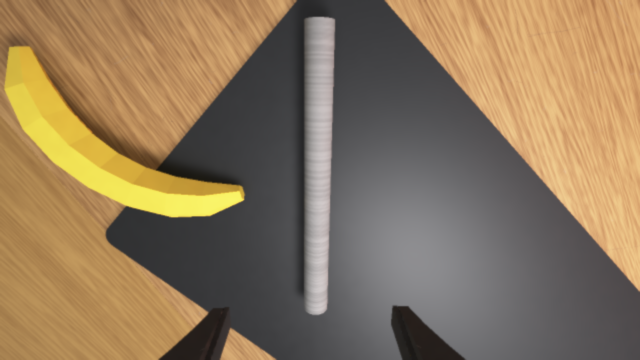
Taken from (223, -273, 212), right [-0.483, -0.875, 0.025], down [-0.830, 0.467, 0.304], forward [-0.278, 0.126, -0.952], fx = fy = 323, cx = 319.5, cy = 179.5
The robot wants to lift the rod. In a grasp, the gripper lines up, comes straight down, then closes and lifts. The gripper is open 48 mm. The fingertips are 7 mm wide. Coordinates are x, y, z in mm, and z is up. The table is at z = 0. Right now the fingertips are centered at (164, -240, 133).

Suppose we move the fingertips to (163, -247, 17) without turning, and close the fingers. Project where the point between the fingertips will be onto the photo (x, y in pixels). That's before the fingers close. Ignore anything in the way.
(321, 183)

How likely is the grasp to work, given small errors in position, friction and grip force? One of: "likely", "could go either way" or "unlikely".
unlikely
